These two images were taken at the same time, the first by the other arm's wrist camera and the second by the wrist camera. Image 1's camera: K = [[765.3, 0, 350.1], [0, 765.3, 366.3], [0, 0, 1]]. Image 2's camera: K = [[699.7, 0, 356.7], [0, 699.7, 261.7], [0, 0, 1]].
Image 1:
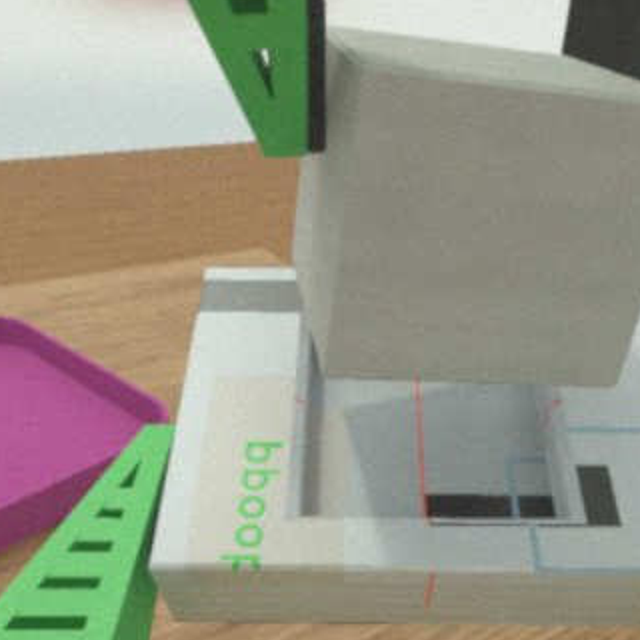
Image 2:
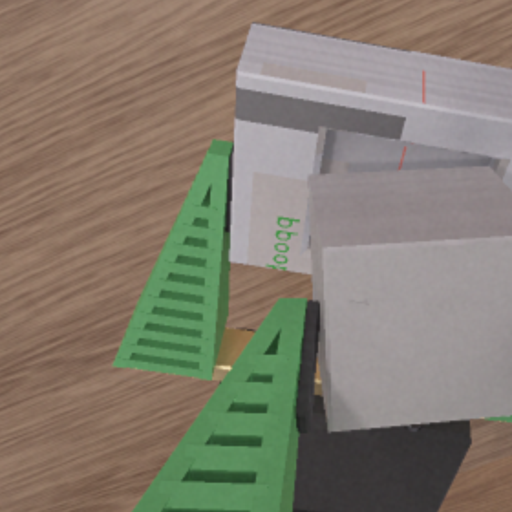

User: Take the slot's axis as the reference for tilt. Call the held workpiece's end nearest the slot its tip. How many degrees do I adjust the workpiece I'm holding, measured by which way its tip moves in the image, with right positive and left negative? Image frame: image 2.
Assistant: 11°
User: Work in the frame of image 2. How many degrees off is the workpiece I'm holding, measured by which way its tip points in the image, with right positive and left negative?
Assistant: -11°
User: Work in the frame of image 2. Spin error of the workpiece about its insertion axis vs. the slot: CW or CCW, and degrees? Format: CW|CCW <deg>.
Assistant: CCW 9
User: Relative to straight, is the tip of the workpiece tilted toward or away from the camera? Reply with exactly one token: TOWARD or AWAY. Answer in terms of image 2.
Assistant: AWAY
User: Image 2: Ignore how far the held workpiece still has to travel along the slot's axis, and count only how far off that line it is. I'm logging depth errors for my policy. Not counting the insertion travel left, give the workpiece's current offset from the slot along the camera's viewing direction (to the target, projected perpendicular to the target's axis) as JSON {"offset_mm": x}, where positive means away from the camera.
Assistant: {"offset_mm": -2.5}
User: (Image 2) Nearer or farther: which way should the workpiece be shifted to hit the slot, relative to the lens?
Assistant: Farther
